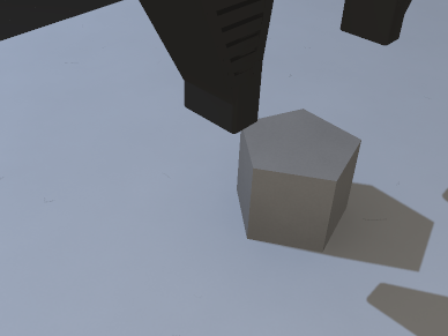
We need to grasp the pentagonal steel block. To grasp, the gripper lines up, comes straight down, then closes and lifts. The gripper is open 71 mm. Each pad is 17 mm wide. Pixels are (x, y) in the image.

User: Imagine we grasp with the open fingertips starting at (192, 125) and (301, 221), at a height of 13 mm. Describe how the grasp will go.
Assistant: A finger hits the pentagonal steel block on the way in.
